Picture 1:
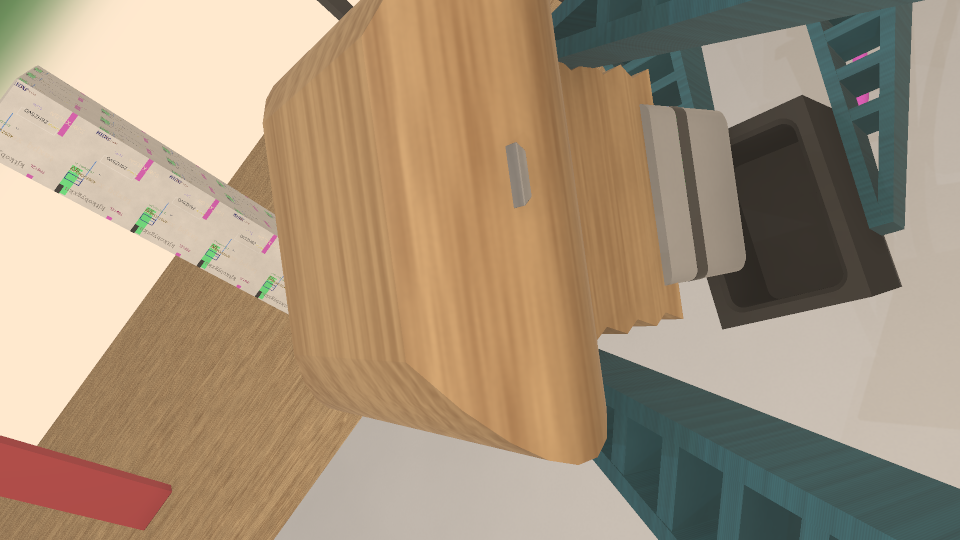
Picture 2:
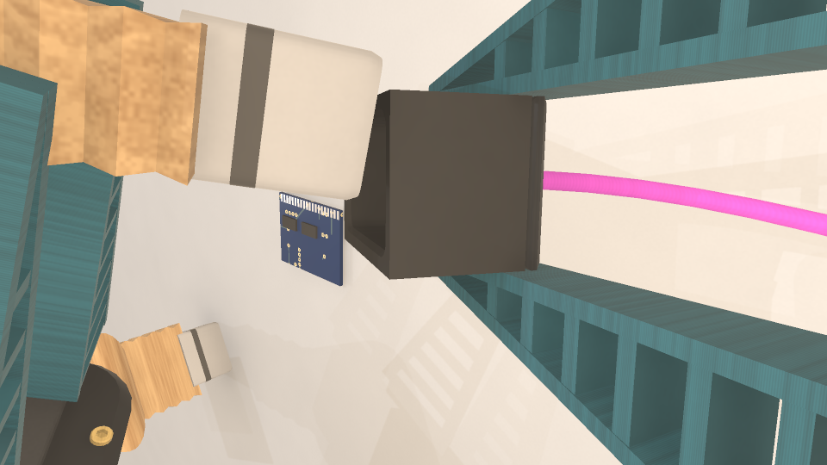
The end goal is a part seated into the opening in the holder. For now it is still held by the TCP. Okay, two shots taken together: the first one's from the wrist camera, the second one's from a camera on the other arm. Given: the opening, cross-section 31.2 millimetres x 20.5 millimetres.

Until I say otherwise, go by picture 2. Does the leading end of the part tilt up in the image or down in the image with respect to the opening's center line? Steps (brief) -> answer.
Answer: Leading end at [354, 117]
30 mm back along its center line: [144, 80]
If it were straight, that would be at [143, 112]
The difference has a component of 32.7 px up in the image
At about 7.33 px/mm, that's 32.7 / 7.33 = 4.5 mm
Its rear end leans asin(4.5 / 30) = 9° that way, so its leading end points down in the image
=> down
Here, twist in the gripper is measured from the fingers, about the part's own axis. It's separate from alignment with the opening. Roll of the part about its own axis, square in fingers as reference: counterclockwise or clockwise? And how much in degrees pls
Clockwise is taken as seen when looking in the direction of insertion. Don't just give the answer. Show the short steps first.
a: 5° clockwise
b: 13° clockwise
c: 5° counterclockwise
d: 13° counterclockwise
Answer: Across its leading end, its midline runs from [344, 176] to [365, 55]
Square in the fingers, that would run from [343, 171] to [367, 57]
So it's rolled about 13° counterclockwise
=> d
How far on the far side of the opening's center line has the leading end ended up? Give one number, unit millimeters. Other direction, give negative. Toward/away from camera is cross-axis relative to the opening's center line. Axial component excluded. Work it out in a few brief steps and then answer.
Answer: Picture 2: leading end at [354, 117], opening at [362, 180]
Picture 1: leading end at [692, 198], opening at [760, 218]
Let g be the gap along the axis, d the offset away from picture 2's camera, and s the offset downward in picture 2
s ≈ -10.2 mm
In picture 2 it looks 1.1 mm out along the axis: 0.98 g + 0.2 d + 0.01 s = 1.1
In picture 1 it looks -3.8 mm across the axis (down is positive): 0.94 d - 0.35 s = -3.8
Solving: g = 2.8 mm, d = -7.8 mm
=> -7.8
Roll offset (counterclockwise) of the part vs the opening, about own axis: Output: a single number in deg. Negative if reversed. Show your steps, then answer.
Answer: Across its leading end, its midline runs from [344, 176] to [365, 55]
Matched to the opening, that would run from [346, 177] to [363, 56]
So it's rolled about 10° clockwise
=> -10
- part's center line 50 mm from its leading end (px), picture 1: [500, 210]
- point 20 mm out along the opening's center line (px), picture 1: [714, 217]
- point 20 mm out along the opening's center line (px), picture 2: [242, 180]
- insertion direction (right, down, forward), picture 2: [0.96, -0.03, 0.29]
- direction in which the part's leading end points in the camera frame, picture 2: [0.95, 0.11, 0.29]
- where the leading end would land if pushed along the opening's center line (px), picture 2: [372, 118]
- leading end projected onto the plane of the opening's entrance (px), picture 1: [699, 198]
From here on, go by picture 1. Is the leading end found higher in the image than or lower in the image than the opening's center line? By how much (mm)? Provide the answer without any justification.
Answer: higher, 3.3 mm
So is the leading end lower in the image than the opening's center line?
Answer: no
